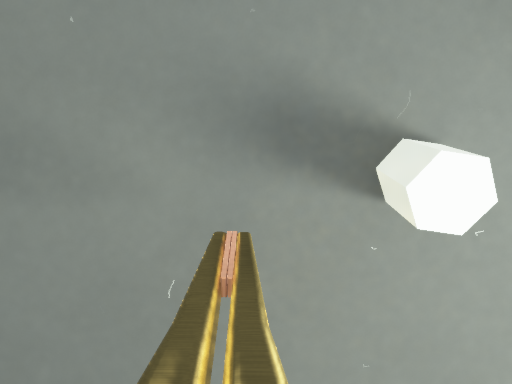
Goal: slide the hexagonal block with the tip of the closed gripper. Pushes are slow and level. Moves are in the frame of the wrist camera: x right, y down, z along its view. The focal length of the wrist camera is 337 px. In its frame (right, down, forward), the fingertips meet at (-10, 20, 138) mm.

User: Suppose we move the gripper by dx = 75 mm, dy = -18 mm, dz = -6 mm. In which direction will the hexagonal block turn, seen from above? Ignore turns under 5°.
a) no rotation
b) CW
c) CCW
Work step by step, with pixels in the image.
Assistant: The push goes from (232, 239) to (423, 196).
In the image, it goes mostly right.
The center of mass is at (430, 182). Projected to the push's height, it's at (443, 190).
The push's line passes through the center of mass.
Pushing right, through the center of mass, slides it with almost no turn.
Answer: a
